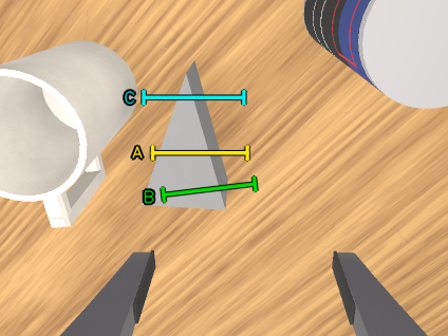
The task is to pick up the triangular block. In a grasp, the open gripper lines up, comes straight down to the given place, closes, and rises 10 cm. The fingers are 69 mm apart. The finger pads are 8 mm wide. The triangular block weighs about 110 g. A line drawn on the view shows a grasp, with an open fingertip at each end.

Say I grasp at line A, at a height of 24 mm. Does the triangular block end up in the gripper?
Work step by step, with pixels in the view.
Open fingertips: (152, 153) and (247, 153)
Way in: clear.
The fingers overlap it by 18 mm from their tips.
Width at the pads: 40 mm
Once gripped, the pads press on it about 15° from head-on.
Weight: about 110 g
Center of mass: (188, 153), 2 mm horizontally from the middle of where it's gripped
The pads can hold that.
Answer: Yes.
